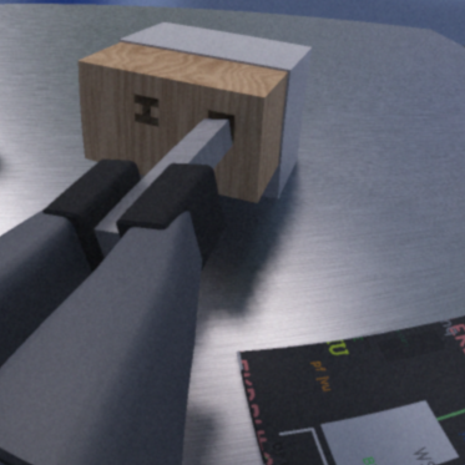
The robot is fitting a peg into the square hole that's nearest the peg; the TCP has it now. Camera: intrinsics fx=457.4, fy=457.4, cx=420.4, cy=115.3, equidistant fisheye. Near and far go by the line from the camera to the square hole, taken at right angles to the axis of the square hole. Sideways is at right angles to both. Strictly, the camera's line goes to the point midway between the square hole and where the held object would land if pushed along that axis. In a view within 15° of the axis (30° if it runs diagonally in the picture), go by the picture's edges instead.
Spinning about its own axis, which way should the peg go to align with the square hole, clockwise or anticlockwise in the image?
It should go clockwise.
